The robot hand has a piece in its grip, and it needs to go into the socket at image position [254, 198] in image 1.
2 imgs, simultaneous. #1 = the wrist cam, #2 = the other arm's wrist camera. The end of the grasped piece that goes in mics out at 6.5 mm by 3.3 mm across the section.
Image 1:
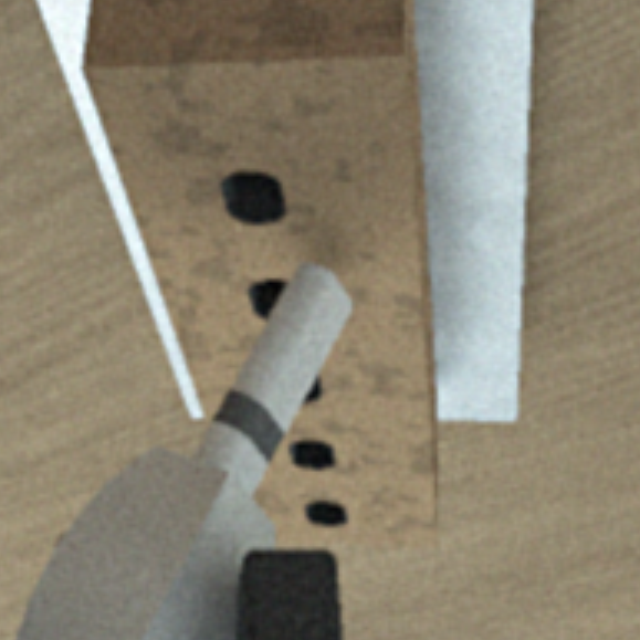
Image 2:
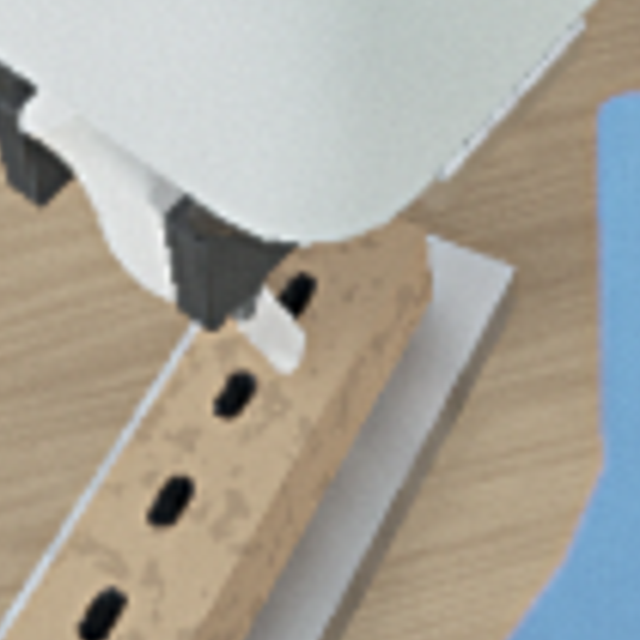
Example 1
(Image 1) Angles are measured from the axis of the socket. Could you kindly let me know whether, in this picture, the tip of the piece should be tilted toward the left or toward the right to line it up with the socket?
The tip should be tilted toward the left.
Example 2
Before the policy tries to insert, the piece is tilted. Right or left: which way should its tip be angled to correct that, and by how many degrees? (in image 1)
Left, 24 degrees
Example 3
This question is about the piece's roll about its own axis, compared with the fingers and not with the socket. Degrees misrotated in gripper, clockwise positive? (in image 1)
-30°
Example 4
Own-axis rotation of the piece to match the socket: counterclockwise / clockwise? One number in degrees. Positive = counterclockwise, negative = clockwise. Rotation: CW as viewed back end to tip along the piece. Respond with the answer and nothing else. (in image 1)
-17
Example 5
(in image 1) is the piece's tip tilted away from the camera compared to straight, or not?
no
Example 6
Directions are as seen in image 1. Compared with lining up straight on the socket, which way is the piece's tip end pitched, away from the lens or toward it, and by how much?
Toward the lens, 5°
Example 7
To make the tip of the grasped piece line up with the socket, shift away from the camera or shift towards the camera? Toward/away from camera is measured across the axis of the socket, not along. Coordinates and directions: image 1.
Towards
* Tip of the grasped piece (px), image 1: (326,285)
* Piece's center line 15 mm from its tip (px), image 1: (233,454)
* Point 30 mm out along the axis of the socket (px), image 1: (231,605)
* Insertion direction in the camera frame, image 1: [0.10, -0.85, 0.52]
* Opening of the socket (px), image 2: (295,296)
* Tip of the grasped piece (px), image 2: (291,352)
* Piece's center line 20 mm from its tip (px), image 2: (213,263)
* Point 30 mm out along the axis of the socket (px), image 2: (267,177)
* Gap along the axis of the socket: 3 mm
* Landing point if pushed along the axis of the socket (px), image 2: (294,361)
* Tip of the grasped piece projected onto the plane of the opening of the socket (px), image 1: (327,256)
